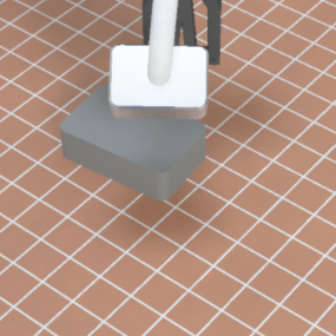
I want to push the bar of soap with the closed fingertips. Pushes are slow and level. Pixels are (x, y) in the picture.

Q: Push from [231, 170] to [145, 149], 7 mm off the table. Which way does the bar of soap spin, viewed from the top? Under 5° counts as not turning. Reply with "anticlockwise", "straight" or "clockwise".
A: straight
